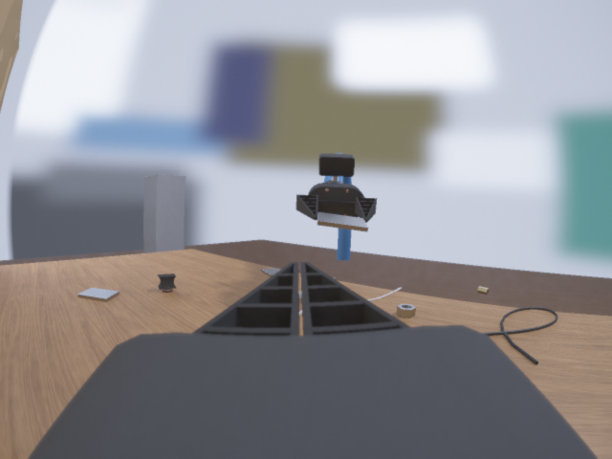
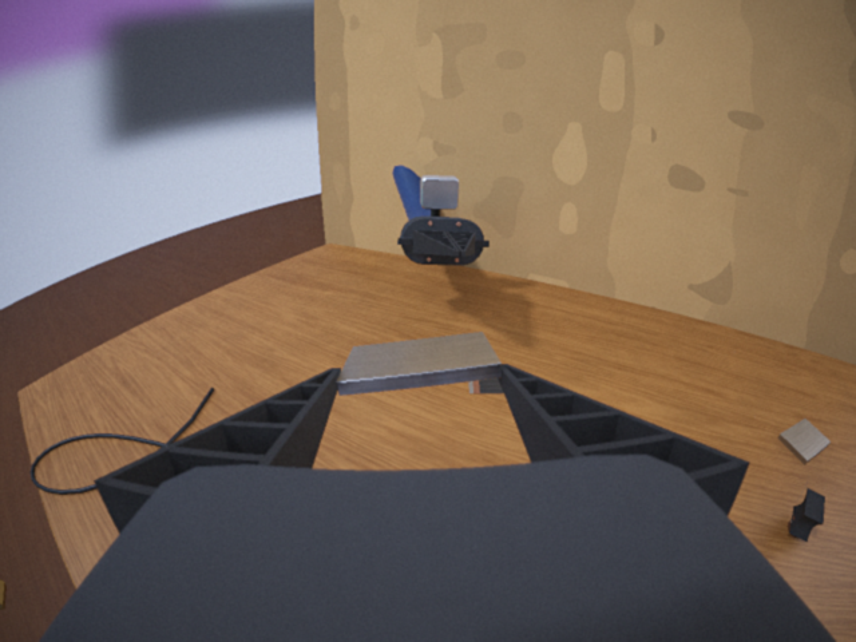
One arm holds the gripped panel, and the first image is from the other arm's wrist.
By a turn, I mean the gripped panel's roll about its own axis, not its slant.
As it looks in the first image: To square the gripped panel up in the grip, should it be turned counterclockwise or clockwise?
Counterclockwise
